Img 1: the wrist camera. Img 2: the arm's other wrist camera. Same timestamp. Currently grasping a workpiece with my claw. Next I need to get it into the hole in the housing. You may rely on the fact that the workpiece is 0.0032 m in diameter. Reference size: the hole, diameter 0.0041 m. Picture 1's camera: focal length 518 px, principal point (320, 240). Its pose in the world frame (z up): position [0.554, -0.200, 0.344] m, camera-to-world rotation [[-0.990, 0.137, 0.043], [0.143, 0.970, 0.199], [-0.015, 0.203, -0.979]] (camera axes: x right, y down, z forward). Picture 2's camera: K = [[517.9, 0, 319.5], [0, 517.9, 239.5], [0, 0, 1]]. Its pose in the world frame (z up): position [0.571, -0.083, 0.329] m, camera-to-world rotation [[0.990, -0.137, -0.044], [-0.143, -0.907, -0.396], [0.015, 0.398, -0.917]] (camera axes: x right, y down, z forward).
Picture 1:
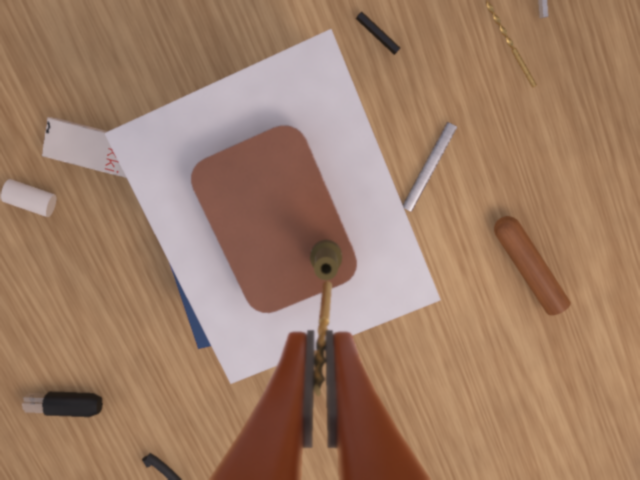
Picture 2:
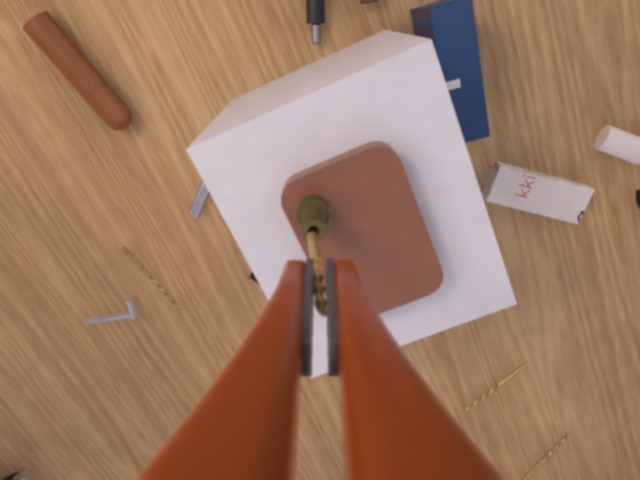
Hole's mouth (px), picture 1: (326, 268)
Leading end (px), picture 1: (327, 285)
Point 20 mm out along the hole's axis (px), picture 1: (325, 284)
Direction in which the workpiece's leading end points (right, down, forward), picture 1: [0.05, -0.33, 0.94]
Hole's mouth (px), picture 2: (313, 231)
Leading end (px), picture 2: (312, 236)
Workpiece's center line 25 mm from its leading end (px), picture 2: (315, 259)
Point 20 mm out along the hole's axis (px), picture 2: (313, 255)
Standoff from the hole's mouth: 1.10 cm
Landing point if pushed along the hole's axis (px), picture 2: (312, 223)
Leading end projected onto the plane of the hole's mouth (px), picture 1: (327, 276)
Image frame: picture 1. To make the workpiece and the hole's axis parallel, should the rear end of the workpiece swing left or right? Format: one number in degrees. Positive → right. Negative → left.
2
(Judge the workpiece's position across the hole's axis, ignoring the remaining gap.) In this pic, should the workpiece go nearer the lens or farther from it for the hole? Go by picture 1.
Nearer
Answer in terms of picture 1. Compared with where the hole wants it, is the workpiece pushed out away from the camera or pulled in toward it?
Pushed out
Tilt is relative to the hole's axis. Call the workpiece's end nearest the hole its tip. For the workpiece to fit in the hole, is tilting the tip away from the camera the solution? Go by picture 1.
Yes
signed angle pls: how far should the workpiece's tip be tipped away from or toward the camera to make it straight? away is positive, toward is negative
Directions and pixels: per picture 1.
+8°
